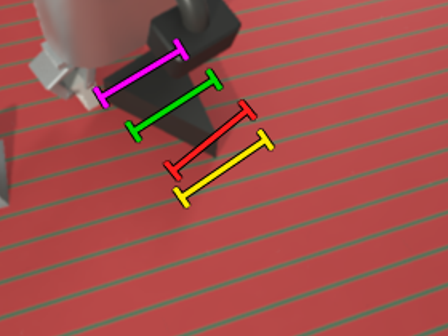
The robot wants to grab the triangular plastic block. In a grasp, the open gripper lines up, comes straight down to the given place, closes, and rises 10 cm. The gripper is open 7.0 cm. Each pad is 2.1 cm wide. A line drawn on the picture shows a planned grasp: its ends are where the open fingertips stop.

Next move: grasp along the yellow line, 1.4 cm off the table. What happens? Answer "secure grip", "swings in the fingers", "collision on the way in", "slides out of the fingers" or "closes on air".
closes on air
